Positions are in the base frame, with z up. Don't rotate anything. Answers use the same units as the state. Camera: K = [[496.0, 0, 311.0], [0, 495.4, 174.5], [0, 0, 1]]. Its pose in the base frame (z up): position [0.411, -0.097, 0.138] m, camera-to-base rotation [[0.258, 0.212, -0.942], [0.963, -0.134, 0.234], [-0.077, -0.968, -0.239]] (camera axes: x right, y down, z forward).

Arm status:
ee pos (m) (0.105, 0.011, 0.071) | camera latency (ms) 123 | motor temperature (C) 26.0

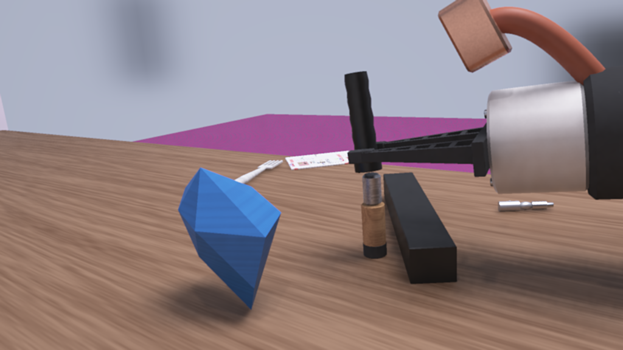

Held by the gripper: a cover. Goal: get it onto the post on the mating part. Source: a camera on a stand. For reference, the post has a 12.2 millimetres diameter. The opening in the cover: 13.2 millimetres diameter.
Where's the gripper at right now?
(0.105, 0.011, 0.071)
